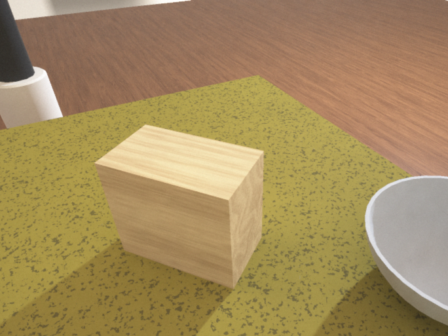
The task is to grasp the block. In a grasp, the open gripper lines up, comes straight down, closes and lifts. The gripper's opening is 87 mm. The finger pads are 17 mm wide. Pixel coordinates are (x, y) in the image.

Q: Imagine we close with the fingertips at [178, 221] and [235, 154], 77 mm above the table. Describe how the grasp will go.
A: It's held firmly, and lifts cleanly.
